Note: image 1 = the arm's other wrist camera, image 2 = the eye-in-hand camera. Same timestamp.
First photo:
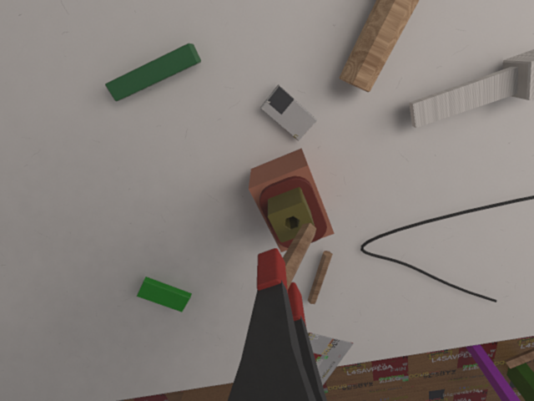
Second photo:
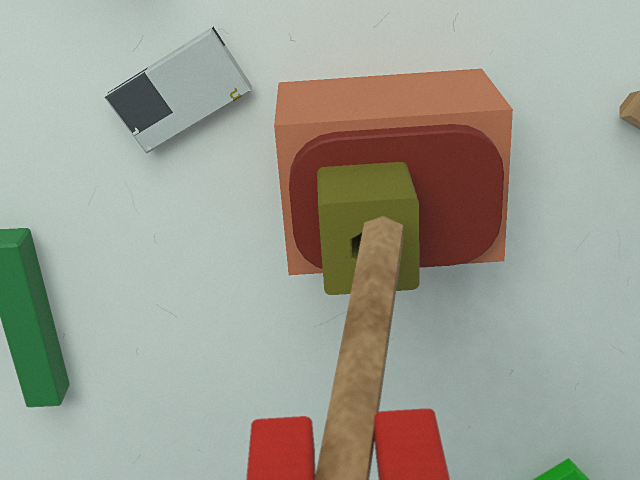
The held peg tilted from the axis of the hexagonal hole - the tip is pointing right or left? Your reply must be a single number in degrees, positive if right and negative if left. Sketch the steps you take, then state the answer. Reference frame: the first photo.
Tip at (308, 229)
30 mm back along its center line: (293, 257)
If it were straight, that would be at (316, 263)
The difference has a component of 21.8 px left
At about 2.07 px/mm, that's 21.8 / 2.07 = 10.5 mm
Its tail end leans asin(10.5 / 30) = 20° that way, so its tip points right
Answer: 20
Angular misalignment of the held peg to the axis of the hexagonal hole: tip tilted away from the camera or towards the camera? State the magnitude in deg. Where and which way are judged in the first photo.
9 deg away
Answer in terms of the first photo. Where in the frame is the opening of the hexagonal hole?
(291, 223)
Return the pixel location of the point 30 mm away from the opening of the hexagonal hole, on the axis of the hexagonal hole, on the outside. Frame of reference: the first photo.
(296, 254)
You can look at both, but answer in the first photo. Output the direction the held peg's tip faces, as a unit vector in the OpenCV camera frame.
[0.36, -0.37, 0.86]
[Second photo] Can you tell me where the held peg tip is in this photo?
(383, 231)
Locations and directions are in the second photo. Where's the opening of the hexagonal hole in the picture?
(370, 248)
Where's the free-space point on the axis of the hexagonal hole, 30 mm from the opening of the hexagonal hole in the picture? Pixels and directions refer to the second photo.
(382, 324)
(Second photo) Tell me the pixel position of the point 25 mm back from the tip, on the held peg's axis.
(367, 328)
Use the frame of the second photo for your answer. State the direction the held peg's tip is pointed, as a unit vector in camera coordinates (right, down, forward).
[0.18, -0.72, 0.67]
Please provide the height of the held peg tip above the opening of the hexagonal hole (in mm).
9.0
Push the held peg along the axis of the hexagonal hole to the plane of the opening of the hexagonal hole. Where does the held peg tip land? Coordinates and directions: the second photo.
(380, 212)
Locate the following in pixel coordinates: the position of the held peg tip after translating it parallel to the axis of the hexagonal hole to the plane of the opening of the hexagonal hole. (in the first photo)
(306, 221)
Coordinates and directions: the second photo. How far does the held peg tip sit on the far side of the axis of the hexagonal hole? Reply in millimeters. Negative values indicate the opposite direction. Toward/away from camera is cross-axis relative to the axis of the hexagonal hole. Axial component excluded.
-8.3
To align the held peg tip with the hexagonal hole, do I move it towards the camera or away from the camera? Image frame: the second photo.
Away
